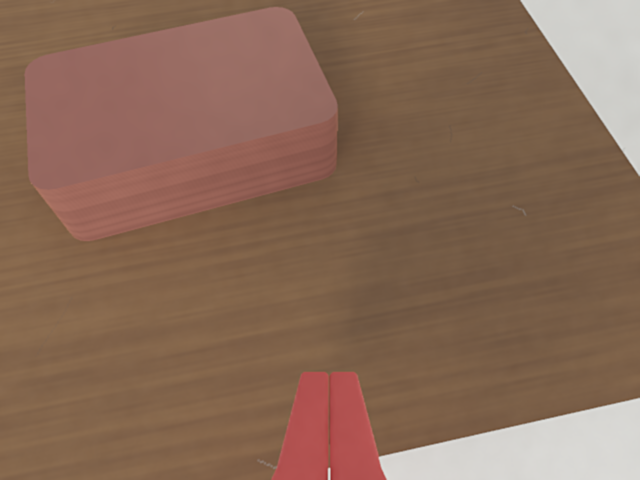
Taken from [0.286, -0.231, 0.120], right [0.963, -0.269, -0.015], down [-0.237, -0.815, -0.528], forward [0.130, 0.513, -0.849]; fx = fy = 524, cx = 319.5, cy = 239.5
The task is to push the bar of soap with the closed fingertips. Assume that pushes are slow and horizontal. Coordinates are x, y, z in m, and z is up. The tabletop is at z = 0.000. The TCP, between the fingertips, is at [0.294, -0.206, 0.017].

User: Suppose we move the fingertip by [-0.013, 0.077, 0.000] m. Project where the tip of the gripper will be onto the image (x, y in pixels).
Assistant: [200, 134]

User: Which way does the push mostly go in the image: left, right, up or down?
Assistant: up

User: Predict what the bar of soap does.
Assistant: It slides along with almost no turn.
